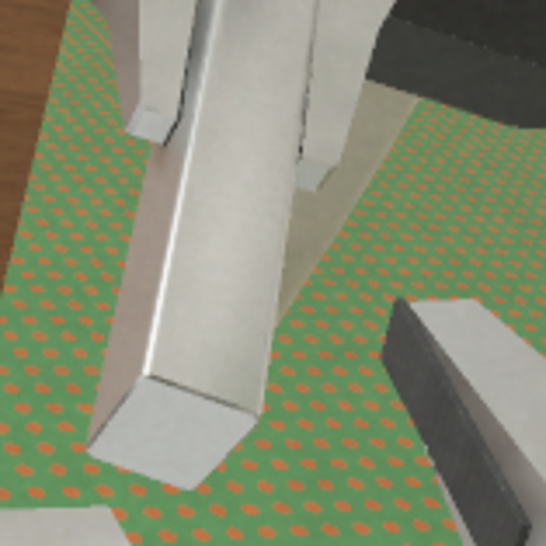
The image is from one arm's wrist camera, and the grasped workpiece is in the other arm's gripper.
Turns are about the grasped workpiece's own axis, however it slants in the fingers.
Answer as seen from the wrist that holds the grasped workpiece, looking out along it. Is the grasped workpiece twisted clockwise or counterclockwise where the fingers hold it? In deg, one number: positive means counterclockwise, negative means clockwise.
1

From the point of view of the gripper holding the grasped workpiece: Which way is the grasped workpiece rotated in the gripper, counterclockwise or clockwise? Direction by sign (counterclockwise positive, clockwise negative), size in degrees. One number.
1
